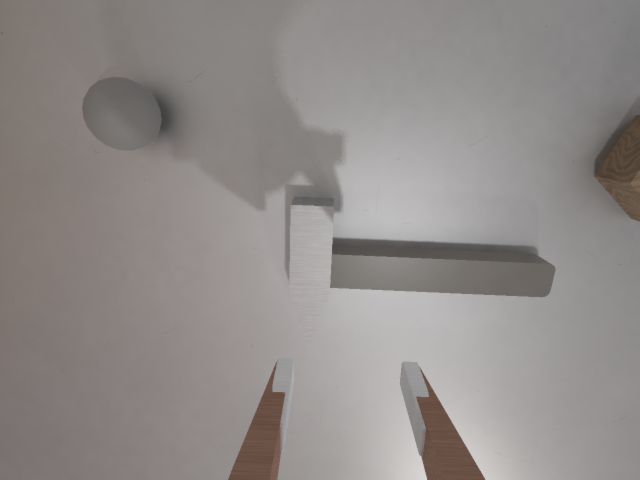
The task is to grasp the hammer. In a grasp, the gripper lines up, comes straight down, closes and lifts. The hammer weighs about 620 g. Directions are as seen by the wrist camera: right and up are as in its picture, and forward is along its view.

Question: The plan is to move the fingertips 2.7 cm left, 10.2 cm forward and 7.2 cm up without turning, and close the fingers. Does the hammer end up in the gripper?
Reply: No

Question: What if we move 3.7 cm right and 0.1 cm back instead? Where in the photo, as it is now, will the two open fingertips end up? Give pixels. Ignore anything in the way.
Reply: (382, 370) and (490, 373)

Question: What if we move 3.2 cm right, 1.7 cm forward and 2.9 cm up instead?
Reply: (365, 293) and (461, 296)
